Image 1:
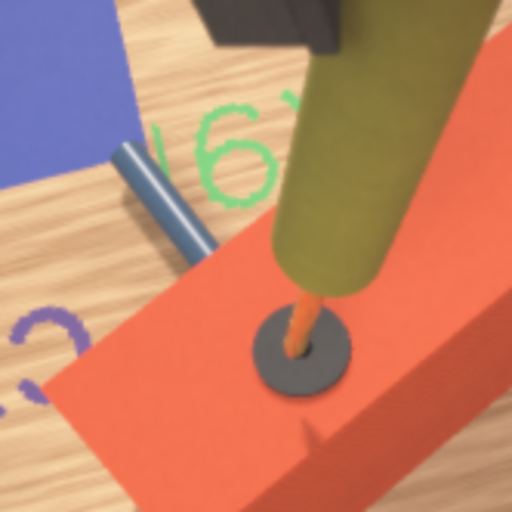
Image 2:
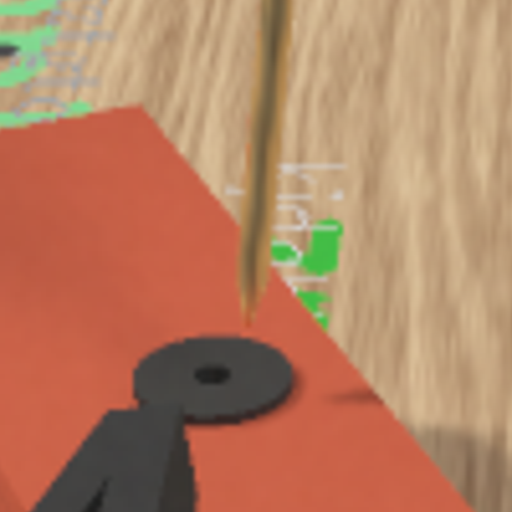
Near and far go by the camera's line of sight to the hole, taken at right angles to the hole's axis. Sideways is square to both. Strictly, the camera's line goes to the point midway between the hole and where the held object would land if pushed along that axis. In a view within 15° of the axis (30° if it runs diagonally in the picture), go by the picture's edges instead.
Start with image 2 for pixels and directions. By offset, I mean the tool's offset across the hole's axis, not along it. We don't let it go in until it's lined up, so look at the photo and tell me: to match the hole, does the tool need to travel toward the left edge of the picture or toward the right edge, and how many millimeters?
Toward the left edge, 3.1 mm
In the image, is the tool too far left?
No
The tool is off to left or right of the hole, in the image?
Right
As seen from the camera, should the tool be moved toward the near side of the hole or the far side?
far
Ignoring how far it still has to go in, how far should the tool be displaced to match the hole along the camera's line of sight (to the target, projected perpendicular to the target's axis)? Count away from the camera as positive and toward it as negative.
+1.4 mm
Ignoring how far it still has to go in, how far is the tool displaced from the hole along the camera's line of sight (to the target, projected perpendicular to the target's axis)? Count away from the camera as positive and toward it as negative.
-1.4 mm
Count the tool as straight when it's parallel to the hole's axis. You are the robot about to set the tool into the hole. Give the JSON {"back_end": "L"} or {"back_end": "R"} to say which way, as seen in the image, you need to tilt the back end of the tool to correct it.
{"back_end": "L"}
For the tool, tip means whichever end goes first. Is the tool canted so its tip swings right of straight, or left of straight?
Left
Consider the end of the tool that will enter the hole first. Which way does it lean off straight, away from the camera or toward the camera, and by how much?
Toward the camera, 18°
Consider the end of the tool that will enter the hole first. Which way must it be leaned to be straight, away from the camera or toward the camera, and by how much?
Away from the camera, 18°
